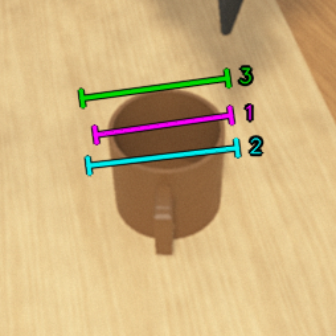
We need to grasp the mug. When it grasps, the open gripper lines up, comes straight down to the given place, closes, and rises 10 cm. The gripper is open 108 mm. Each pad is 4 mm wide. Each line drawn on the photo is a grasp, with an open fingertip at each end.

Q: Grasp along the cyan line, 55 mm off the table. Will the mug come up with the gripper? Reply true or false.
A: true
